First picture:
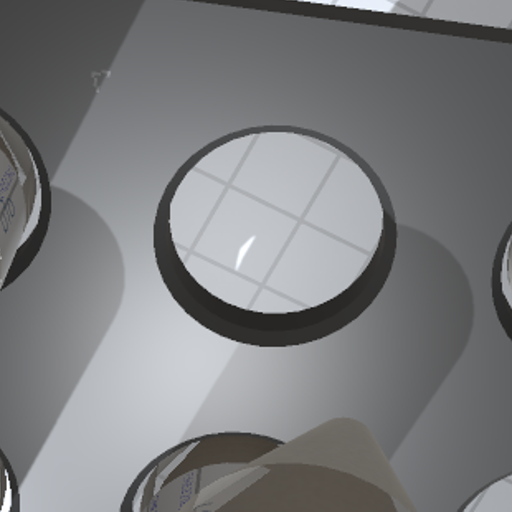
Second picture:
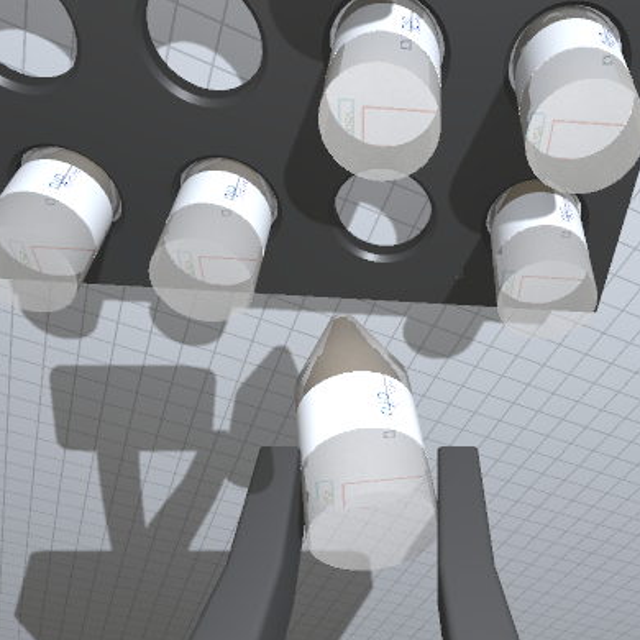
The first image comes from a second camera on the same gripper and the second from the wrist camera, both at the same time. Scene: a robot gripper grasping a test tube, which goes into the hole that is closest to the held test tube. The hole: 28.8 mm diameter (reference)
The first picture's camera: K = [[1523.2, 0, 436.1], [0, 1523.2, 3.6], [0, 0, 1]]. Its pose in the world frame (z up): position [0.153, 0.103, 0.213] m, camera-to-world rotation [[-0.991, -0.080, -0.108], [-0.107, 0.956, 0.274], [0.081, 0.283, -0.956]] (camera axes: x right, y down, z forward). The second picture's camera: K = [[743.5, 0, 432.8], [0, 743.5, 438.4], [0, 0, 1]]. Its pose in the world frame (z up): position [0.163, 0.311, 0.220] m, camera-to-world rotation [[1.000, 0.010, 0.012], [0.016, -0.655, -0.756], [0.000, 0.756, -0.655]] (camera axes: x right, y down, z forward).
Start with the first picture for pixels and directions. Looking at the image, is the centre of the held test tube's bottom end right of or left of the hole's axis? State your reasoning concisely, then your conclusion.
Tip at [344, 446], hole at [275, 238]
Gap along the axis ≈ 47.8 mm
Pushed straight in, it lands at [336, 242]
Its miss has a component of 60.4 px right
Scale that way ≈ 7.64 px/mm
Offset = 60.4 / 7.64 = 7.9 mm
Final answer: right
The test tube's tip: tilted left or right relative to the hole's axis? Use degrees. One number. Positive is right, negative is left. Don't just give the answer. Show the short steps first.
Tip at [344, 446]
10 mm back along its center line: [328, 503]
If it were straight, that would be at [347, 504]
The difference has a component of 18.7 px left
At about 10.5 px/mm, that's 18.7 / 10.5 = 1.8 mm
Its back end leans asin(1.8 / 10) = 10° that way, so its tip points right
Final answer: 10
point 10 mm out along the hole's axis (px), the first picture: [274, 273]
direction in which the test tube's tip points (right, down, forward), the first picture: [0.10, -0.27, 0.96]
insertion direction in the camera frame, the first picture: [-0.08, -0.28, 0.96]
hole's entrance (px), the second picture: [382, 217]
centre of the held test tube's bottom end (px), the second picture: [342, 323]
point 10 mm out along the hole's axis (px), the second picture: [381, 236]
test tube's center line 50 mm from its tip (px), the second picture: [366, 478]
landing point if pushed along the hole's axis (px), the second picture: [355, 216]
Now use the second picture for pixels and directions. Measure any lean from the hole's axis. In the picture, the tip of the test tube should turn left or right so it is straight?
right
